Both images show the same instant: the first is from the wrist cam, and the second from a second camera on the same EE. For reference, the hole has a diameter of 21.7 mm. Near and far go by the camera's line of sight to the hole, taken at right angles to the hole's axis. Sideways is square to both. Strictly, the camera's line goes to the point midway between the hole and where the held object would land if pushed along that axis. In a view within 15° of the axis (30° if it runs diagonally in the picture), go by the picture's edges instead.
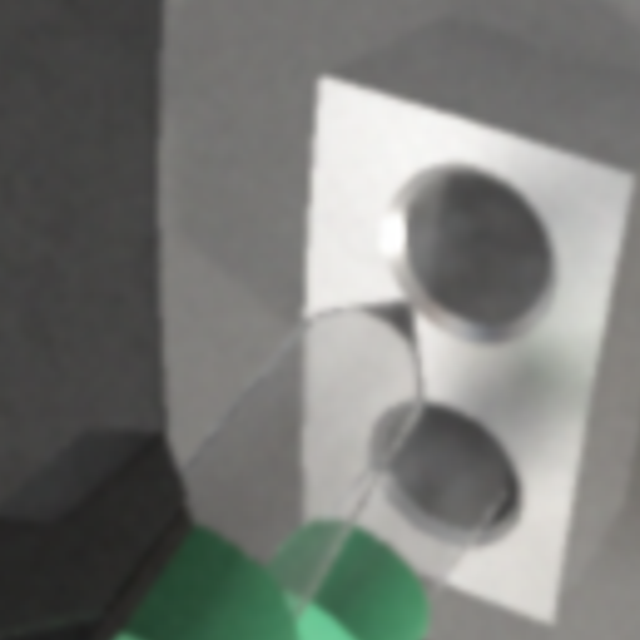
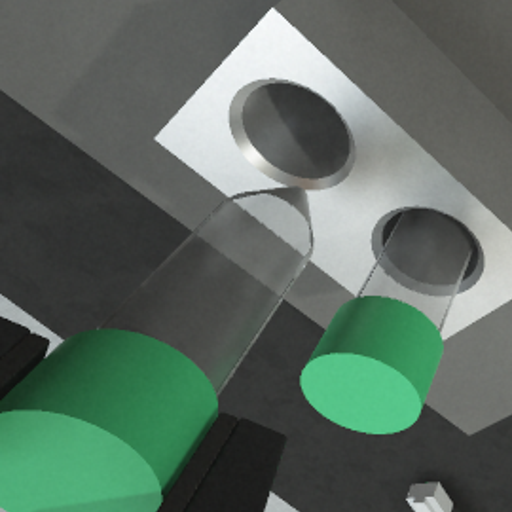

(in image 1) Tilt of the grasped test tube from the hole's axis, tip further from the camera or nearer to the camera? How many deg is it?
7° further
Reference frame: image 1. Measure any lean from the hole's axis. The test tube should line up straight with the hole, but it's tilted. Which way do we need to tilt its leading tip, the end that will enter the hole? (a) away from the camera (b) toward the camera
b
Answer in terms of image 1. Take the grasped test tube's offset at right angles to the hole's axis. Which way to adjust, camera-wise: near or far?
Near.
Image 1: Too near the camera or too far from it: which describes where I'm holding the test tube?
Too far from it.
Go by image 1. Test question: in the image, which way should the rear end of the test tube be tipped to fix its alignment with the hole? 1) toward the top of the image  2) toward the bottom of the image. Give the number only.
1
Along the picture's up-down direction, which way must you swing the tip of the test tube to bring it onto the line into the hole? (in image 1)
Downward
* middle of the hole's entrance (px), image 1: (467, 255)
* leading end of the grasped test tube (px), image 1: (400, 313)
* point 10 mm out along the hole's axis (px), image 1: (430, 289)
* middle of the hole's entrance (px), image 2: (292, 137)
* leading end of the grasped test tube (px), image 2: (296, 195)
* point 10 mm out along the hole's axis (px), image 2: (269, 163)
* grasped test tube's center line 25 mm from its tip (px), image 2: (242, 261)
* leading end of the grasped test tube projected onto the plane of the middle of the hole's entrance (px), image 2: (307, 181)
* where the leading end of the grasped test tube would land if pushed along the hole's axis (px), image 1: (419, 295)
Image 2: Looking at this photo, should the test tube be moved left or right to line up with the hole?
It should be moved left.
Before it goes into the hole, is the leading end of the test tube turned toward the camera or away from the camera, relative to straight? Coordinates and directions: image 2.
away
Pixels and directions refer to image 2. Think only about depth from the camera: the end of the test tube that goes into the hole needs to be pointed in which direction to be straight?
Toward the camera
